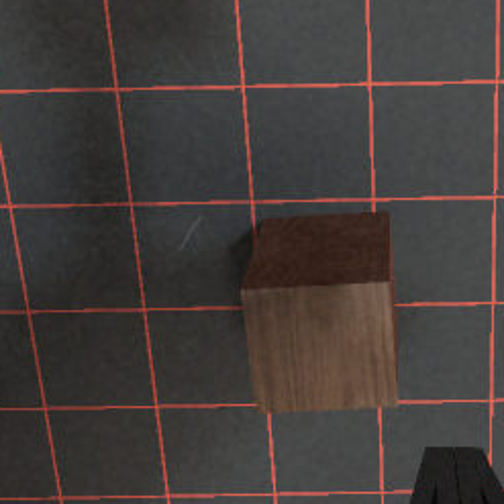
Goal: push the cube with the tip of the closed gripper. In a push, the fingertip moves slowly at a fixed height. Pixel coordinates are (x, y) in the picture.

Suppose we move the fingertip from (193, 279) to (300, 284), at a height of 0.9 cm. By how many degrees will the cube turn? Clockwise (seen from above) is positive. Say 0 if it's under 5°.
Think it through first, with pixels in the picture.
In the picture, it goes mostly right.
The center of mass is at (327, 306). Projected to the push's height, it's at (330, 286).
The push's line passes through the center of mass.
Pushing right, through the center of mass, slides it with almost no turn.
Answer: 0
